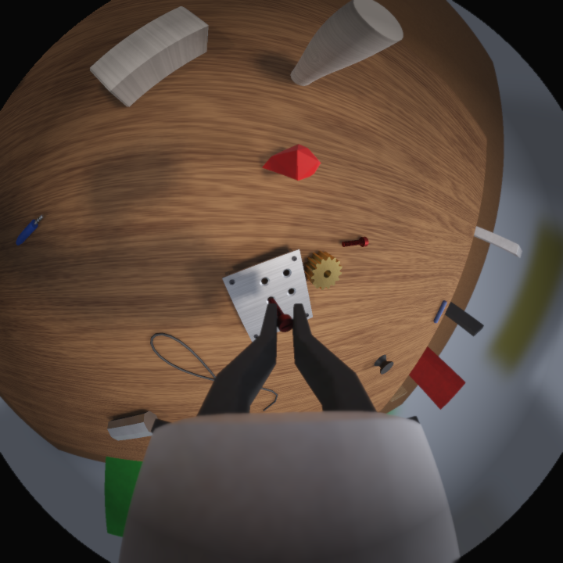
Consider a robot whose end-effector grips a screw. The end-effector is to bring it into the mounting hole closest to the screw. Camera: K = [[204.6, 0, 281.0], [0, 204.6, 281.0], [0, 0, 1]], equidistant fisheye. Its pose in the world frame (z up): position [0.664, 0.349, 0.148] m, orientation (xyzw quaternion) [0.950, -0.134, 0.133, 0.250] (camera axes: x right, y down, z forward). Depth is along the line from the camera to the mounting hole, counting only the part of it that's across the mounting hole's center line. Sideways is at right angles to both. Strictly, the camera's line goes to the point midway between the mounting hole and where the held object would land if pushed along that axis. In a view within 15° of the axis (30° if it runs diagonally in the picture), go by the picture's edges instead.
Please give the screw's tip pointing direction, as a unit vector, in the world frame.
[-0.04, 0.00, -1.00]
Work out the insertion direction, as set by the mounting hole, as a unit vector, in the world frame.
[0.00, 0.00, -1.00]
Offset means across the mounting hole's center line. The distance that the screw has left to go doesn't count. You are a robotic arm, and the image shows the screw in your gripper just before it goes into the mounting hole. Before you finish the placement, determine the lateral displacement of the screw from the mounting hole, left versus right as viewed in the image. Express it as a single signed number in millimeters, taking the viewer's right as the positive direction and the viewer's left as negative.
-2.6 mm
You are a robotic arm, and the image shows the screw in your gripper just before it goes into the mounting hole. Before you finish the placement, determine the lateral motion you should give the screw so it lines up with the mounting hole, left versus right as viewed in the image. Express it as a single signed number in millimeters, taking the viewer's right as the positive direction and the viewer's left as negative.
+2.6 mm
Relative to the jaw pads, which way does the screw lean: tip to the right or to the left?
left
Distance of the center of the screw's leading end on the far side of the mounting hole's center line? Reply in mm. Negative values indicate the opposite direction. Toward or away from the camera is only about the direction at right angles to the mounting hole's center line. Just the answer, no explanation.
+0.5
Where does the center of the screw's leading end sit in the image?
[271, 301]
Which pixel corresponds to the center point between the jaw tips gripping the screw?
[285, 319]
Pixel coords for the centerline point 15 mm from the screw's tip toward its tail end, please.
[279, 314]
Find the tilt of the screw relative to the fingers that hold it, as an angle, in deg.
21
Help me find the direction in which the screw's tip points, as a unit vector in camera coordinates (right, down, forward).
[-0.35, -0.42, 0.83]
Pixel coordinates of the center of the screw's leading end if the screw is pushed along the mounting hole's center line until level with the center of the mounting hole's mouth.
[262, 283]
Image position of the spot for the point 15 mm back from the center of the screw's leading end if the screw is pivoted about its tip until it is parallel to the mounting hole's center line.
[278, 314]
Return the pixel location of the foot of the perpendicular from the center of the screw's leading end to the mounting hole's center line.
[274, 298]
